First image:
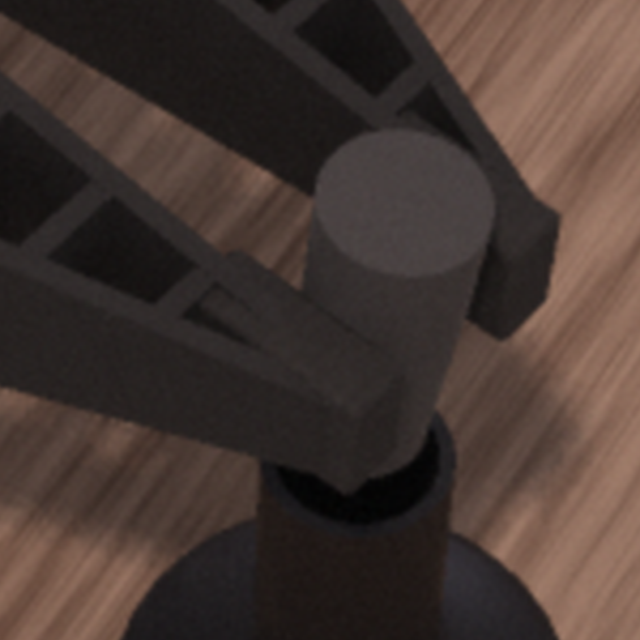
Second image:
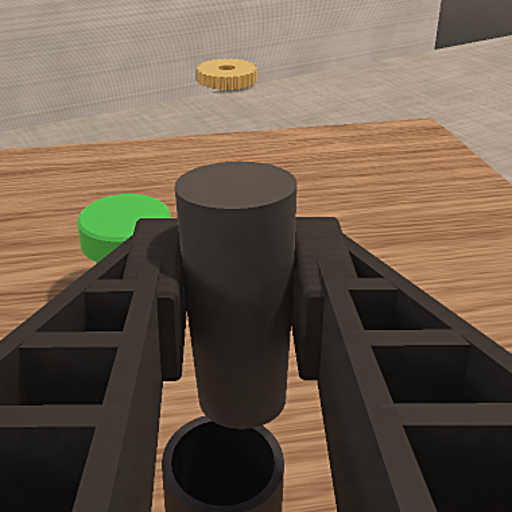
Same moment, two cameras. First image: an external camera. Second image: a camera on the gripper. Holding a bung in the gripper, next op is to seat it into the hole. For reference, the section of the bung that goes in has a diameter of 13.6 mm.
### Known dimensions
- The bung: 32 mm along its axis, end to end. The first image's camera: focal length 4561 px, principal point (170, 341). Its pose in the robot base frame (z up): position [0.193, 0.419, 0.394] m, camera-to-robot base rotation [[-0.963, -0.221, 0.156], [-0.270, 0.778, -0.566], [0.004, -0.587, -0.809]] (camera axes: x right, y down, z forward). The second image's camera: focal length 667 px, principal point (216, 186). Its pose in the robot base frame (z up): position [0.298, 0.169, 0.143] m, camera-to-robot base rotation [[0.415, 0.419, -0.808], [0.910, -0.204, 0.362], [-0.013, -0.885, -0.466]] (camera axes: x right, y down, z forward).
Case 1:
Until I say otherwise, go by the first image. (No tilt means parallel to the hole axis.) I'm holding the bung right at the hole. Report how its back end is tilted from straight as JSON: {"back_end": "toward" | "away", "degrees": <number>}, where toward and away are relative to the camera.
{"back_end": "toward", "degrees": 2}
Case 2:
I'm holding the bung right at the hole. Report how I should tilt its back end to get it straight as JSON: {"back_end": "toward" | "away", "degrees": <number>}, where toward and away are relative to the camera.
{"back_end": "away", "degrees": 2}
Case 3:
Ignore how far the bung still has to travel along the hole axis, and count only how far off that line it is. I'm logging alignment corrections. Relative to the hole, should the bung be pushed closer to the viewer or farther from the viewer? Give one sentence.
It should be pushed farther from the viewer.
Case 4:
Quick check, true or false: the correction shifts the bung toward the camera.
False
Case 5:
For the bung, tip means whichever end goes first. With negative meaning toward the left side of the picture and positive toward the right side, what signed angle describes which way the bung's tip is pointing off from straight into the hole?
-5°
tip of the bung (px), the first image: (357, 418)
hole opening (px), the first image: (357, 455)
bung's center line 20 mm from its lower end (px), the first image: (386, 285)
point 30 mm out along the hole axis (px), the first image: (370, 248)
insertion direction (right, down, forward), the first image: [0.00, 0.59, 0.81]
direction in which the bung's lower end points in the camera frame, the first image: [-0.08, 0.56, 0.83]
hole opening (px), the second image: (222, 460)
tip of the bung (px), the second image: (242, 397)
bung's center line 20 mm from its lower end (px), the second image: (238, 269)
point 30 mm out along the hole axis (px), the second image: (220, 286)
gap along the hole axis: 10 mm
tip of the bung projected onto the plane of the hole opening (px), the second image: (241, 449)
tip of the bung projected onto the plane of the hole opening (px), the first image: (353, 485)
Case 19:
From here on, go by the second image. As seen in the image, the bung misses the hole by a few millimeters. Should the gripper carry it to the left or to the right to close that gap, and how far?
To the left, 3 mm
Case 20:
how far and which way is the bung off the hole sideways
3 mm right
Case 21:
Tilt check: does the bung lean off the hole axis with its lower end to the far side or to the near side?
near side
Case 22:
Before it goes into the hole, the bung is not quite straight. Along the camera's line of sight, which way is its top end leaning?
Away from the camera
